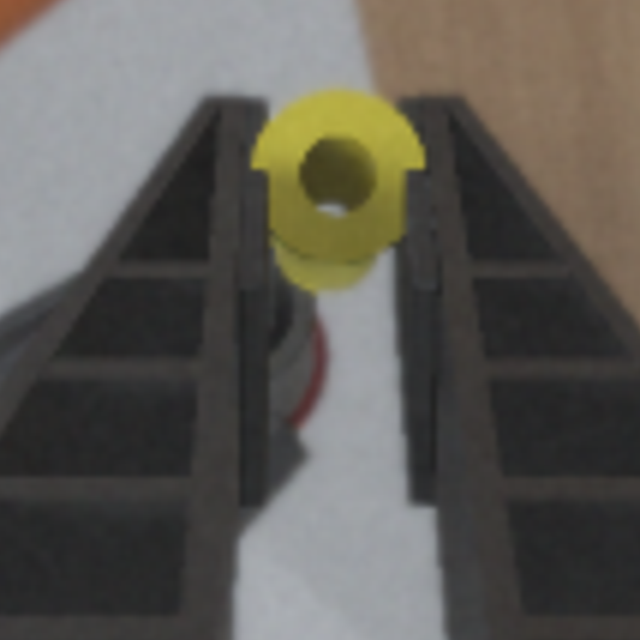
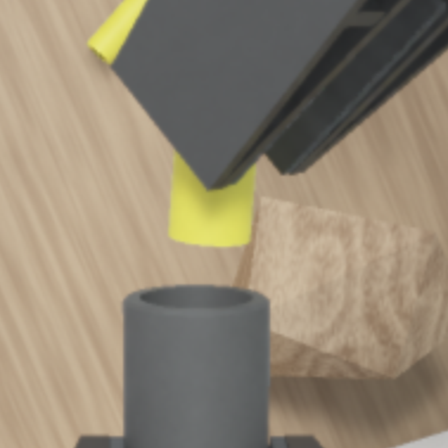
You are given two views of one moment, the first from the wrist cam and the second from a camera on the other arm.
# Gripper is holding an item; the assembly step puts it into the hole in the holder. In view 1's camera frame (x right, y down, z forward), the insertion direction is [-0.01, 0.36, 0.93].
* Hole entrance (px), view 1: [225, 299]
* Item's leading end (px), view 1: [327, 238]
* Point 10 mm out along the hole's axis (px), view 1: [221, 269]
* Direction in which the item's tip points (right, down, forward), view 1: [-0.01, 0.28, 0.96]
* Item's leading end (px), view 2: [209, 237]
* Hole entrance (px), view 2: [196, 297]
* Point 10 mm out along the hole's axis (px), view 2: [196, 193]
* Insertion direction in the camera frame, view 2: [0.01, 0.99, 0.16]
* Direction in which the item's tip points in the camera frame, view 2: [-0.06, 0.98, 0.20]
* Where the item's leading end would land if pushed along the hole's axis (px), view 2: [209, 281]
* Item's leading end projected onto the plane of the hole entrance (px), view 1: [326, 252]
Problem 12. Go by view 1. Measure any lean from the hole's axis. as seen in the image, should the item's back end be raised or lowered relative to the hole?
it should be raised.
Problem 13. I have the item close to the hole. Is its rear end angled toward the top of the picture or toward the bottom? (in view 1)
Bottom
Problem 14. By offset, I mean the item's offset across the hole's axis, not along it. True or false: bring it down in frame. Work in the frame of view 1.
True
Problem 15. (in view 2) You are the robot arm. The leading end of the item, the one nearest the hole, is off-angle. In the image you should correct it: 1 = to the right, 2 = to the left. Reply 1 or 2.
1
